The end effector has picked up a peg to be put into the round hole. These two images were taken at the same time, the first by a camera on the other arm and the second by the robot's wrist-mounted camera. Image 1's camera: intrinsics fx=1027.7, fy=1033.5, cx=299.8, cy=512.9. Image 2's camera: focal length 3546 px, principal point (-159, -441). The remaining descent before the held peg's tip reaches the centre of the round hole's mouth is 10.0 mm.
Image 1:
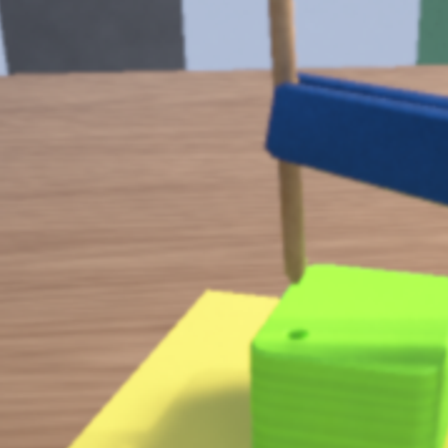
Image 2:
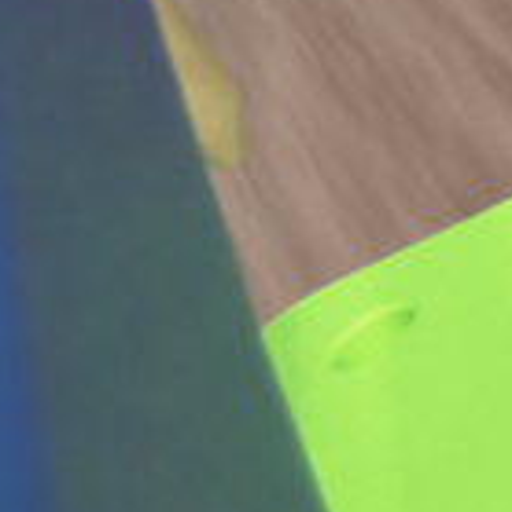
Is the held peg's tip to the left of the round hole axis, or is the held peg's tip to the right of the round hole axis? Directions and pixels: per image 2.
left
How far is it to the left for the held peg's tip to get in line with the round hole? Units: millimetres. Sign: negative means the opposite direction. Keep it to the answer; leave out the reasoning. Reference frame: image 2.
-1
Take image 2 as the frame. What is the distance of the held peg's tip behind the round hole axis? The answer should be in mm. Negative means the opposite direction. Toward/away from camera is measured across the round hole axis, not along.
0
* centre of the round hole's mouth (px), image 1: (296, 333)
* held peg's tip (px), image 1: (296, 284)
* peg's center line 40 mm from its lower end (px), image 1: (282, 47)
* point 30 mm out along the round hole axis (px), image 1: (296, 172)
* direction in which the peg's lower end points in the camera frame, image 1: [0.05, 0.81, 0.58]
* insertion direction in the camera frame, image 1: [0.00, 0.82, 0.57]
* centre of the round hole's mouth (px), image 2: (370, 335)
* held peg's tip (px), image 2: (230, 161)
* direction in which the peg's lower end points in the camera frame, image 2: [0.57, 0.82, 0.06]
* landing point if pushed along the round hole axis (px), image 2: (357, 343)
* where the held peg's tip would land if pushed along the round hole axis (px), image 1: (296, 335)
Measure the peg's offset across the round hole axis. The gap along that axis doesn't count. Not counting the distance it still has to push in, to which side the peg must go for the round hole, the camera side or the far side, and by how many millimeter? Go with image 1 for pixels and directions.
To the far side, 1 mm.
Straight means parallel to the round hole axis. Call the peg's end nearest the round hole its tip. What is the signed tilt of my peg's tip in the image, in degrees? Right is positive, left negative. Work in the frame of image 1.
3°
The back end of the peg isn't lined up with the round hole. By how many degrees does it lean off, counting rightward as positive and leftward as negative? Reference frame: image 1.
-3°
